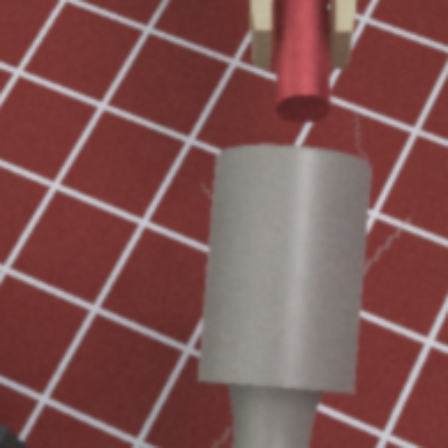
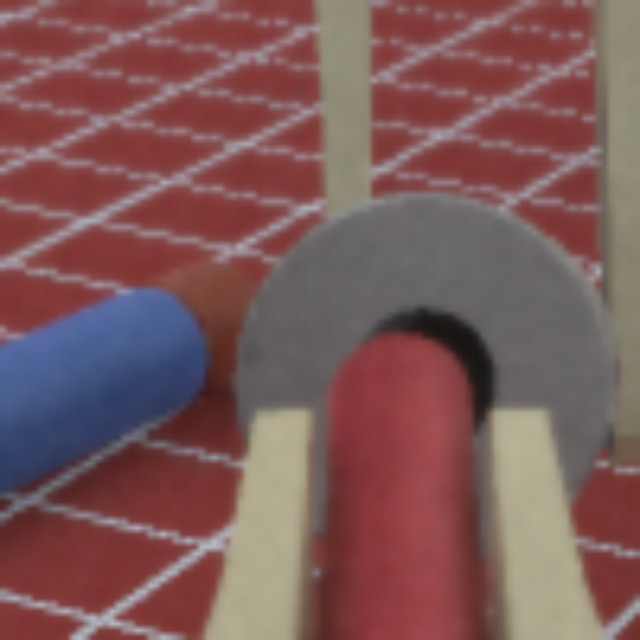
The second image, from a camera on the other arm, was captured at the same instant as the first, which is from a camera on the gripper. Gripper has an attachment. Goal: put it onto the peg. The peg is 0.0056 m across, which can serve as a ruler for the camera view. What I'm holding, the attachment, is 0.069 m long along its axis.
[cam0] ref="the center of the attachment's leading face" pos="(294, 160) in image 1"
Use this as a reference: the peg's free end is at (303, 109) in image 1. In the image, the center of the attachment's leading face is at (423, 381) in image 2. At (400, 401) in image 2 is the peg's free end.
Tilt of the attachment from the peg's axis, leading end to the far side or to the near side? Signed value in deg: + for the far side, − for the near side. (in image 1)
-18
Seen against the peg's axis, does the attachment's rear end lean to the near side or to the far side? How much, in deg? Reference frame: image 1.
18° to the far side
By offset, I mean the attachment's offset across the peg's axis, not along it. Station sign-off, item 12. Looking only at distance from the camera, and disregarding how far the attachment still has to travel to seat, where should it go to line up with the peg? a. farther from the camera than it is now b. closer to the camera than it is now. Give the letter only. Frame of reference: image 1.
b
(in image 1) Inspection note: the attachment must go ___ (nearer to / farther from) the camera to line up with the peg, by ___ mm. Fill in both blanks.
Nearer to, 1.0 mm
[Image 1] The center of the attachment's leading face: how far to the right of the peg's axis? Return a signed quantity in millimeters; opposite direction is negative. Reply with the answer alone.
-1.0
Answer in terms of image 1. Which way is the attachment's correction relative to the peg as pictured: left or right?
Right
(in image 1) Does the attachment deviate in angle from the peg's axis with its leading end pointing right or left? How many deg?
5° right
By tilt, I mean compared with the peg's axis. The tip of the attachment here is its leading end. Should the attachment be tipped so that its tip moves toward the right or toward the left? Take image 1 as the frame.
Its tip should move toward the left.
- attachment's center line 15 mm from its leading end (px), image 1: (282, 309)
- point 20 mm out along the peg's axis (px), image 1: (304, 292)
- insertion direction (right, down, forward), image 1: [0.01, -0.95, 0.33]
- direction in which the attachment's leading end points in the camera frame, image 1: [0.08, -1.00, 0.02]
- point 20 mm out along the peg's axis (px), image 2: (399, 254)
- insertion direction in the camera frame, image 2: [0.00, 0.25, -0.97]
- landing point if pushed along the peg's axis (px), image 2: (424, 425)
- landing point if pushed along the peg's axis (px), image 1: (293, 114)
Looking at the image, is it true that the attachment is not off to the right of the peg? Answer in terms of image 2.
No
